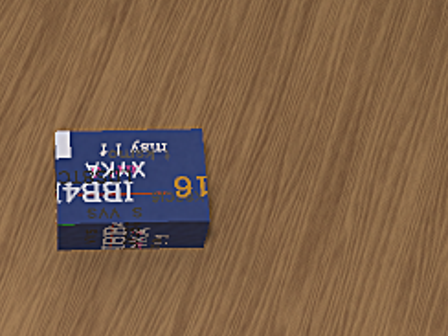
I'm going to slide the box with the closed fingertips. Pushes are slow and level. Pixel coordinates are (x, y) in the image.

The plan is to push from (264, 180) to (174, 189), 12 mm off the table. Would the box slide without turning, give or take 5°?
Yes
